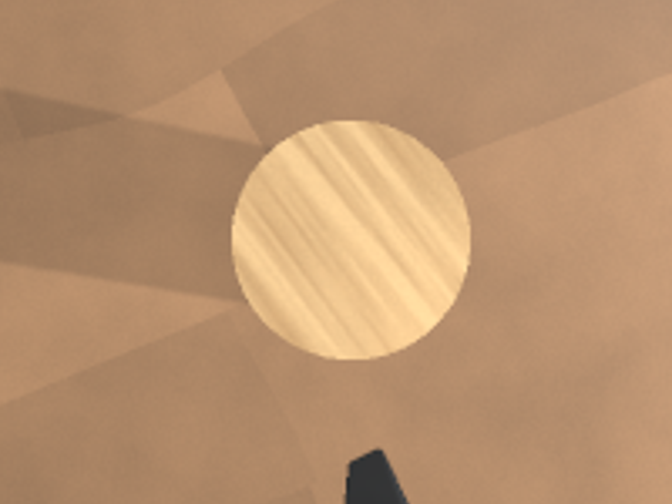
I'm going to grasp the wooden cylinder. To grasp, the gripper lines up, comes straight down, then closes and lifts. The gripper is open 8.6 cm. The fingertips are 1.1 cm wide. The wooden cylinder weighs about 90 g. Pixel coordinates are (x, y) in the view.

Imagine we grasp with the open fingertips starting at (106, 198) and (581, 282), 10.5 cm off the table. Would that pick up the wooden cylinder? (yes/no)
yes
